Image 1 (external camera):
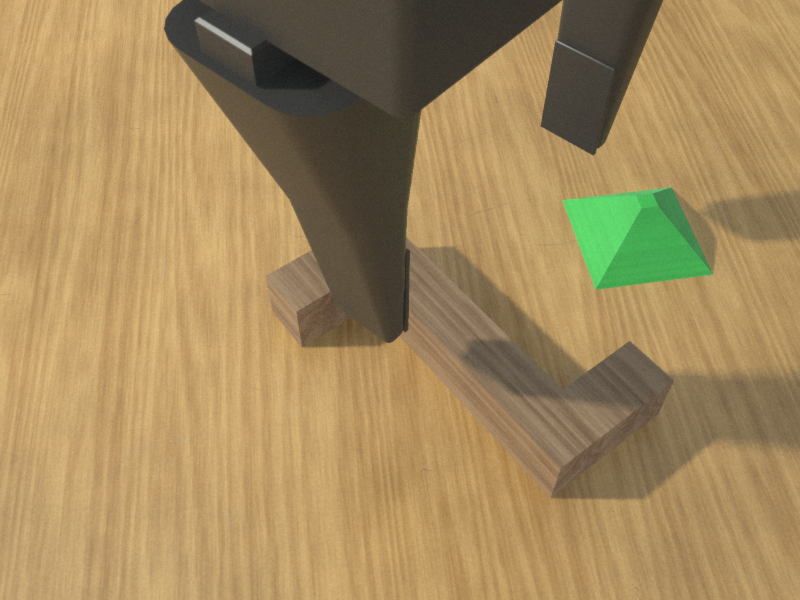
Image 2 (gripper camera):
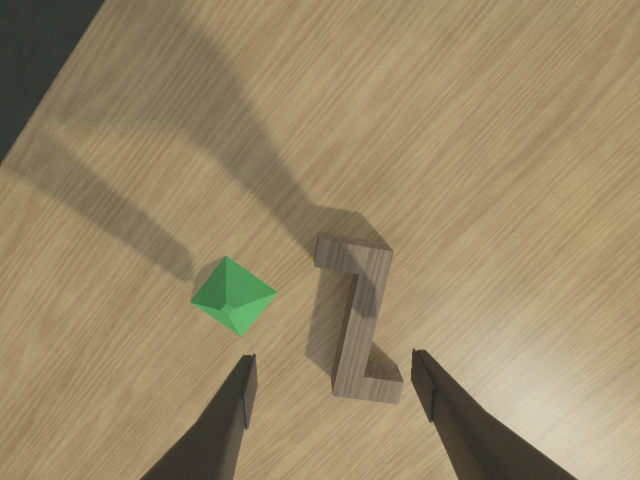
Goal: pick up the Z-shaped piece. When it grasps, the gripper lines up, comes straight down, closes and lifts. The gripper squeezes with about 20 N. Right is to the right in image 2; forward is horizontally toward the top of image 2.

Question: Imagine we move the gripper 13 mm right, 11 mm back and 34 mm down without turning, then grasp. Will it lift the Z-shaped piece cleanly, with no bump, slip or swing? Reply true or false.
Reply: true

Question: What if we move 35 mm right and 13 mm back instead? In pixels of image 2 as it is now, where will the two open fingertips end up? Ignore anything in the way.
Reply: (329, 391) and (479, 386)

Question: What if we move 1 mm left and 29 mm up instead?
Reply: (244, 412) and (429, 406)
